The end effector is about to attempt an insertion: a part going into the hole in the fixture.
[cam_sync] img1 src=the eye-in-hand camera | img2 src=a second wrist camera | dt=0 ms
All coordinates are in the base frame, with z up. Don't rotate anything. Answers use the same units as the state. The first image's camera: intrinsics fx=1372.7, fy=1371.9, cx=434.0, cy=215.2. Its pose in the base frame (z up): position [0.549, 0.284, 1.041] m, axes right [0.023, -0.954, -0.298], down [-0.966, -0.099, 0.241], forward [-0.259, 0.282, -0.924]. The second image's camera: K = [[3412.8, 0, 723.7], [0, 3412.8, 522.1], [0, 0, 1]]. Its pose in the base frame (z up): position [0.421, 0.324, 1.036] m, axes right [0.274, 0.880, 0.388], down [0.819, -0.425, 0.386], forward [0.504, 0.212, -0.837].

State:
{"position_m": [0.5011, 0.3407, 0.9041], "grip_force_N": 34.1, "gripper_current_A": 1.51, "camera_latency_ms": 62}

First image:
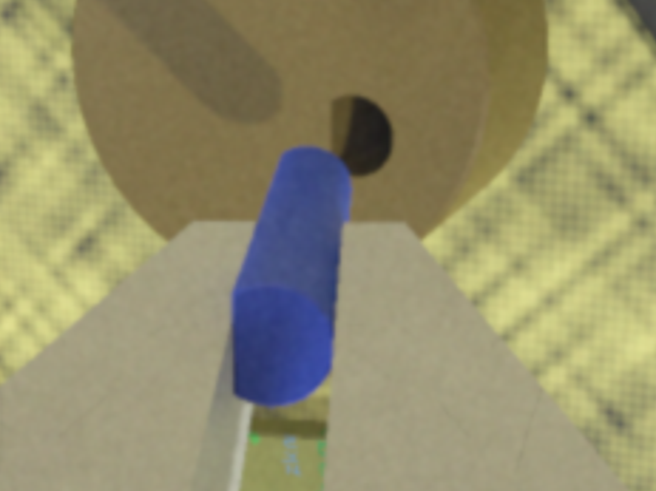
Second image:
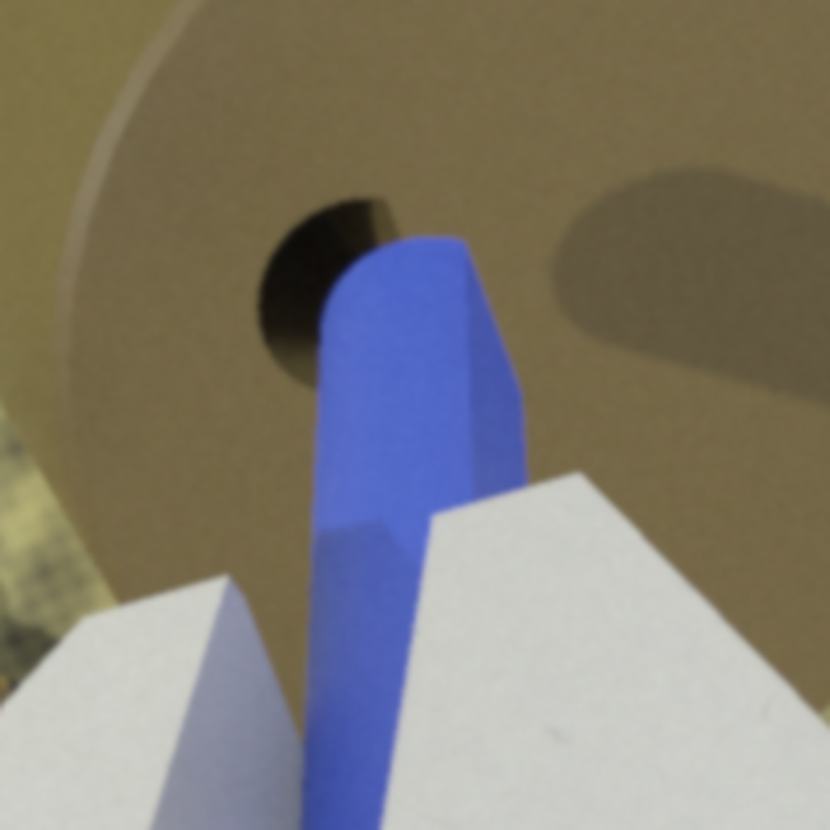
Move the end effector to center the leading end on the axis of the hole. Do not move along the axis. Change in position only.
[0.0042, -0.0004, 0.0000]
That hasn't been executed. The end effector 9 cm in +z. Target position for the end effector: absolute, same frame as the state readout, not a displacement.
[0.5011, 0.3407, 0.9941]
